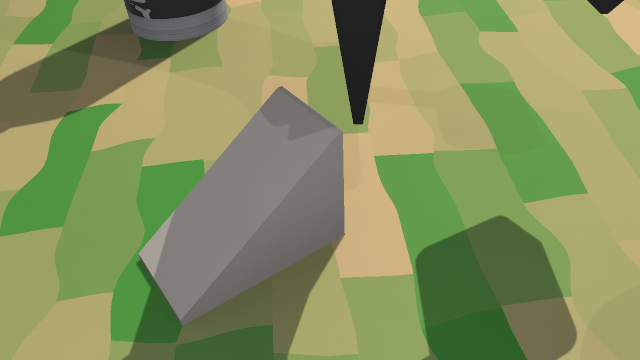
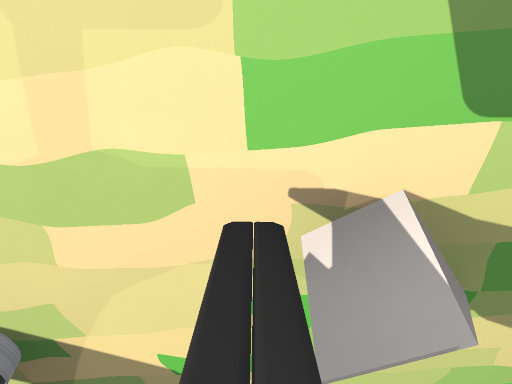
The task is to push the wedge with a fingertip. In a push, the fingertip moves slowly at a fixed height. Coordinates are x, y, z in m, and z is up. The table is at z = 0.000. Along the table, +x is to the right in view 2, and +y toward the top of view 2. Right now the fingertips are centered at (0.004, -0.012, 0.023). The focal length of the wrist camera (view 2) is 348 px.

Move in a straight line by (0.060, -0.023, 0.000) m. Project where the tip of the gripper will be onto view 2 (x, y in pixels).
(454, 281)

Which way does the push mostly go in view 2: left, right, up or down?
right

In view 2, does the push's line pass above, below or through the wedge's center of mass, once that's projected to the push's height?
Above it

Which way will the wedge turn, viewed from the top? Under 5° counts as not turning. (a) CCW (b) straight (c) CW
c
